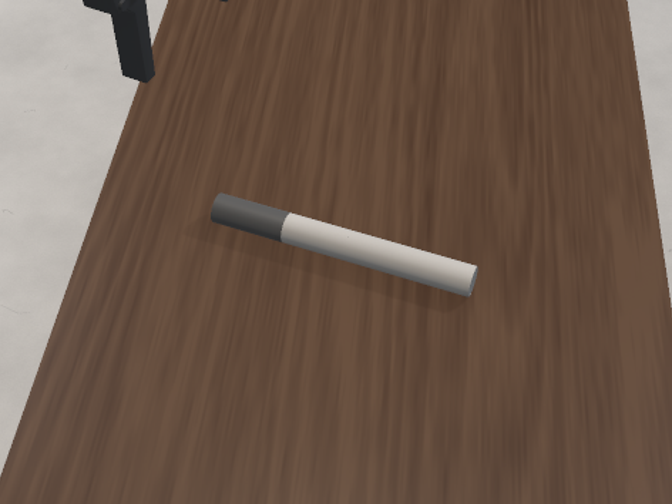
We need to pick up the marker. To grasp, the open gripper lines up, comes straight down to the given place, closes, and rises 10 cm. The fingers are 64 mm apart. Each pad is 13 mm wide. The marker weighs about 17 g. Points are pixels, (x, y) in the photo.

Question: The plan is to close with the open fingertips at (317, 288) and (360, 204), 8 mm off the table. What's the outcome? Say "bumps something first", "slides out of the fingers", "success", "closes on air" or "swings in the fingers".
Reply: success
